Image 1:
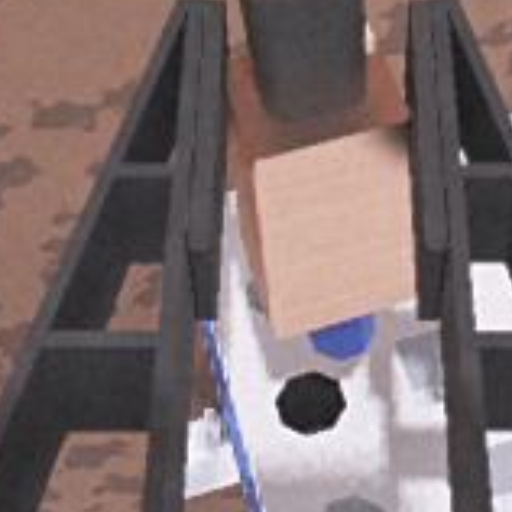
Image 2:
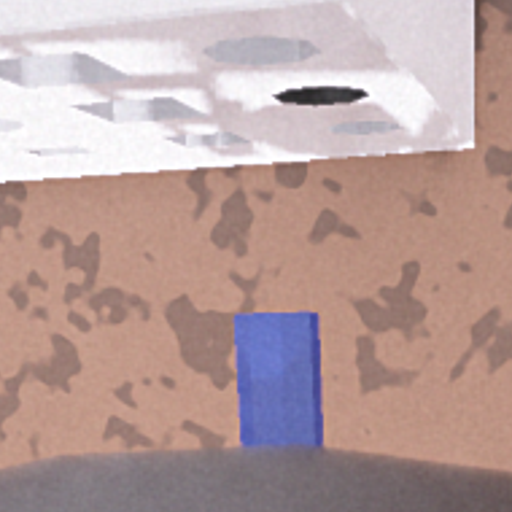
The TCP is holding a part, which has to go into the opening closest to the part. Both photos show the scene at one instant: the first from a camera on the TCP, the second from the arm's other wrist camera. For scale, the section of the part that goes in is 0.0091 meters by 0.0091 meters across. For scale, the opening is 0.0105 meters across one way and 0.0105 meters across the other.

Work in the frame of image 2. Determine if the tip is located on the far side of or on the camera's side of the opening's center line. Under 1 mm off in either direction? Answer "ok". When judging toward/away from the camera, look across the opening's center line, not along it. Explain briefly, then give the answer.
Image 2: tip at x=276, y=313, opening at x=321, y=95
Image 1: tip at x=340, y=332, opening at x=310, y=403
Let g be the gap along the axis, d the offset away from image 2's camera, and s the offset to the right in image 2
s ≈ -6.0 mm
In image 2 it looks 22.1 mm out along the axis: 0.98 g + 0.18 d = 22.1
In image 1 it looks 8.8 mm out along the axis: 0.5 g + 0.86 d + 0.12 s = 8.8
Solving: g = 23.0 mm, d = -2.3 mm
Answer: Camera's side
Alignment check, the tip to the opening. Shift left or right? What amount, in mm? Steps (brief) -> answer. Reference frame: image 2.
Tip at x=276, y=313, opening at x=321, y=95
Gap along the axis ≈ 23.0 mm
Pushed straight in, it lands at x=266, y=92
Its miss has a component of 54.7 px left
Scale that way ≈ 9.09 px/mm
Offset = 54.7 / 9.09 = 6.0 mm
Answer: 6.0 mm right
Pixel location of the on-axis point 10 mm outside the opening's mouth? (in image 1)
x=305, y=368
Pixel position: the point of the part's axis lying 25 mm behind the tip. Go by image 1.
x=328, y=223
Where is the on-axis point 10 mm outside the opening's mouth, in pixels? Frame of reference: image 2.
x=324, y=192
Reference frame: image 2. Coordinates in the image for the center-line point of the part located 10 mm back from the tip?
x=280, y=402
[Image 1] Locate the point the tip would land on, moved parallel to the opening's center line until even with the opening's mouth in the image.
x=350, y=415
